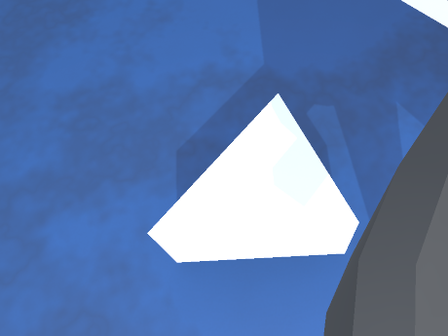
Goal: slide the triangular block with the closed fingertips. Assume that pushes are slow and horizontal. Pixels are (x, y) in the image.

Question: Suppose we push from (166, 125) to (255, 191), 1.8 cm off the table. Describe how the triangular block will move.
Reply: It slides along with almost no turn.
